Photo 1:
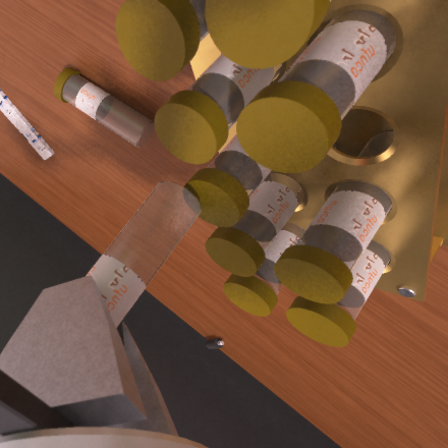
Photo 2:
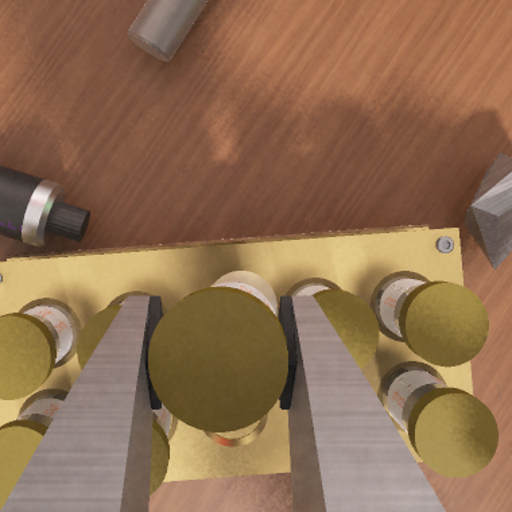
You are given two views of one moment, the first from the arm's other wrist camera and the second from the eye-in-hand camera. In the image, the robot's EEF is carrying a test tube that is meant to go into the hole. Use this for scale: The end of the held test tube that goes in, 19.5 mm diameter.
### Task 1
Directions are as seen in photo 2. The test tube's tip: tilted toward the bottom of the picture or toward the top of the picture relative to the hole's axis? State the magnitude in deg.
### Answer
0°
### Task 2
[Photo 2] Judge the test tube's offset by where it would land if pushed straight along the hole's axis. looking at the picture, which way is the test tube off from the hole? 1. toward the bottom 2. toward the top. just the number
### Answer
2
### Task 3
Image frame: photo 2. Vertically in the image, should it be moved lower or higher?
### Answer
Lower
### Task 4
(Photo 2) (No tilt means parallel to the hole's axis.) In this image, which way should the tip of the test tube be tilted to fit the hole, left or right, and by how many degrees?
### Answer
Left, 5 degrees
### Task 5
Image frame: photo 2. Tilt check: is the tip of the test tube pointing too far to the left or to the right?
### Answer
right
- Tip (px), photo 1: (179, 197)
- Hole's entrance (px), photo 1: (355, 137)
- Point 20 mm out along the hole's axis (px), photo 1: (327, 175)
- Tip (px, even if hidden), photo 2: (241, 305)
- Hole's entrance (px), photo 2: (232, 410)
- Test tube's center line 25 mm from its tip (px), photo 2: (236, 318)
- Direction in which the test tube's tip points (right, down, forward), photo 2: [0.09, 0.03, 1.00]
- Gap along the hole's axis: 44.7 mm
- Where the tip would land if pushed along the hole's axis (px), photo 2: (236, 289)
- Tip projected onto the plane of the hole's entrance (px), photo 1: (242, 126)
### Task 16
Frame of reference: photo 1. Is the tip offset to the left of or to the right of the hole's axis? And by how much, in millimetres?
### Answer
Left, 34.7 mm
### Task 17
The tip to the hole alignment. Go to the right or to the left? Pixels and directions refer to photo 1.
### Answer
Right
